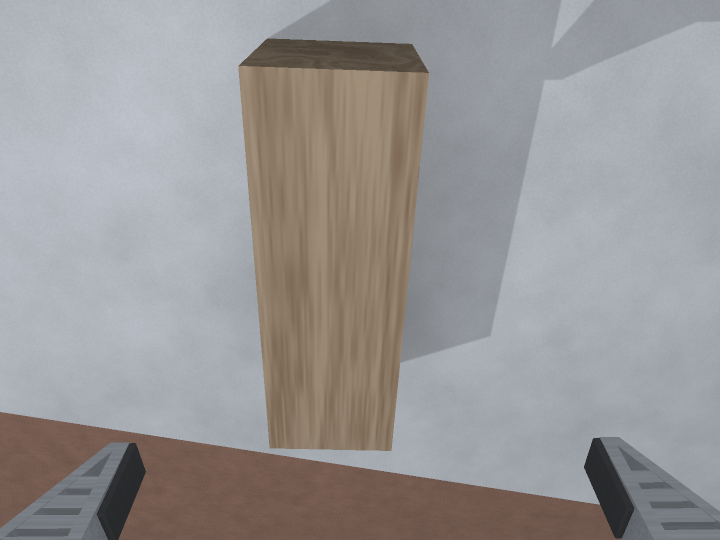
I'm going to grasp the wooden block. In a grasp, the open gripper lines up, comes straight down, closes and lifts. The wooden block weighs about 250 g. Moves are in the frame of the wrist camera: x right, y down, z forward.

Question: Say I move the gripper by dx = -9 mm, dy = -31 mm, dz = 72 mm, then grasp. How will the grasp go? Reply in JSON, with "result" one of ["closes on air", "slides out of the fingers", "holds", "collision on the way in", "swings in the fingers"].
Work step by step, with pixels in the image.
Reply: Open fingertips: (200, 297) and (473, 294)
Their height above the table: 48 mm
Way in: clear.
The fingers overlap it by 4 mm from their tips.
Width at the pads: 51 mm
Once gripped, the pads press on it head-on.
Weight: about 250 g
Center of mass: (334, 263), 1 mm horizontally from the middle of where it's gripped
The pads can hold that.
Answer: {"result": "holds"}
